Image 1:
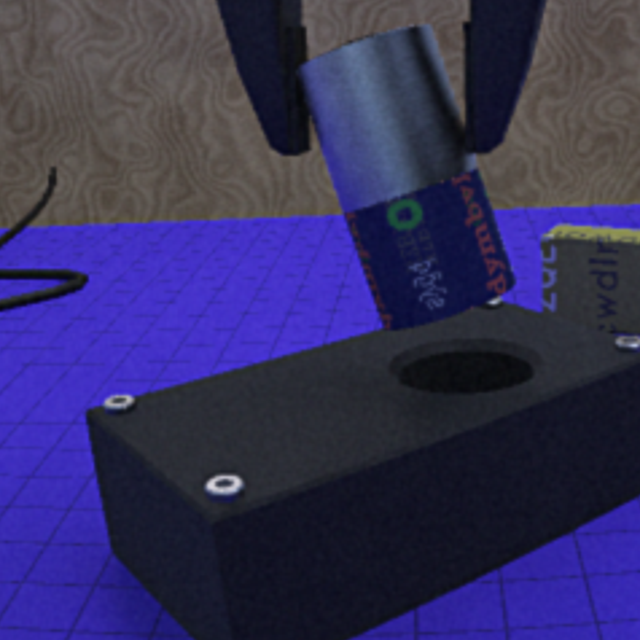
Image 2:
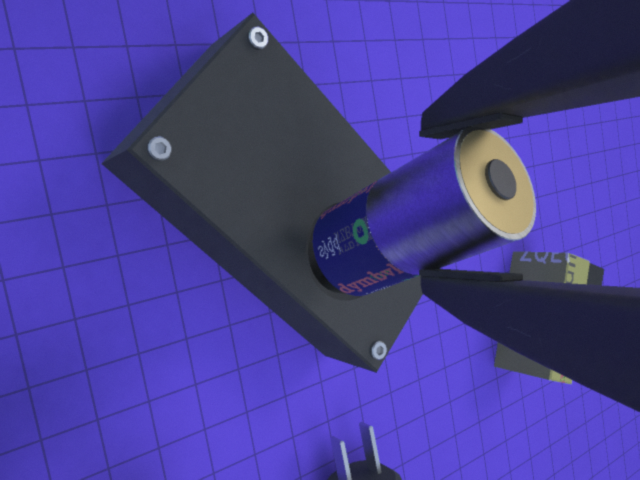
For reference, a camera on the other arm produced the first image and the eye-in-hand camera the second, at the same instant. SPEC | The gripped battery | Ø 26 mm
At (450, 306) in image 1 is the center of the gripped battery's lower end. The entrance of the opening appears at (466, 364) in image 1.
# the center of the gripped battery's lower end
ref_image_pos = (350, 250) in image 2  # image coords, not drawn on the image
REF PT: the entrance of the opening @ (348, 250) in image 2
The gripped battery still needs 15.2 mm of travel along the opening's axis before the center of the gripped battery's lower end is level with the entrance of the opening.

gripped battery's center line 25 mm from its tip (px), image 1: (406, 177)
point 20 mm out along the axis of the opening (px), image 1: (462, 266)
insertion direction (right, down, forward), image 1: [0.01, 0.97, 0.23]
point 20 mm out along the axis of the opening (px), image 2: (389, 252)
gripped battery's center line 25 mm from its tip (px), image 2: (413, 220)
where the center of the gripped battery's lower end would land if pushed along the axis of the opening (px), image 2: (320, 249)
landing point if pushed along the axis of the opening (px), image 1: (453, 383)
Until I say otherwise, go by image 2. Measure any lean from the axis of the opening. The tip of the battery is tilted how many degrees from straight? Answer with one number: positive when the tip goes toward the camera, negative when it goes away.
+4°
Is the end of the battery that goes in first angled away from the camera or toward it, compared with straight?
toward
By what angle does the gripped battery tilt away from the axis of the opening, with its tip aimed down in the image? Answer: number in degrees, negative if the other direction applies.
18
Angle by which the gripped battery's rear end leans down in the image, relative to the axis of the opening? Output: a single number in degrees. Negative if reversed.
-18
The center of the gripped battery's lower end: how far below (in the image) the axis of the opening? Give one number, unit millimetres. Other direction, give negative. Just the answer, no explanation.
0
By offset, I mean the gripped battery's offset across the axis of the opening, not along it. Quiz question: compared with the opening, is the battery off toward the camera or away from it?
Toward it
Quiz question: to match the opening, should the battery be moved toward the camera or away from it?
Away from it
